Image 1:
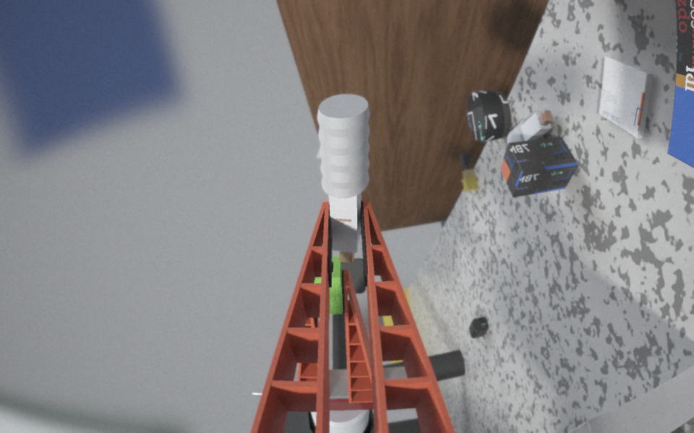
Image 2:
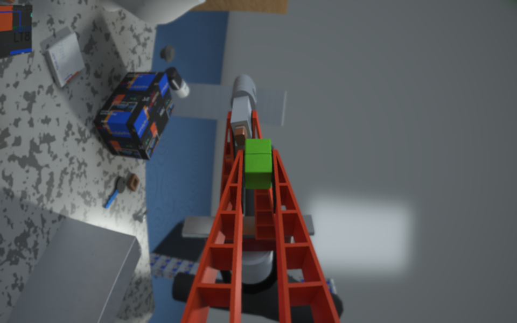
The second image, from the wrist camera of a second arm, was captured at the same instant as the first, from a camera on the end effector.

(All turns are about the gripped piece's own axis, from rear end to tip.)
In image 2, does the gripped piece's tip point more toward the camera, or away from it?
Toward
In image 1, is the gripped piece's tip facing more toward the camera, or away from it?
Away
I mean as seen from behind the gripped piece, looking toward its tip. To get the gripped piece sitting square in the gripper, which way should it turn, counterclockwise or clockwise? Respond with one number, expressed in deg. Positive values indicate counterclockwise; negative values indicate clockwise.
9
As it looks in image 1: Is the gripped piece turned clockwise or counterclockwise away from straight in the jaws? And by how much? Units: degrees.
Clockwise, 9 degrees
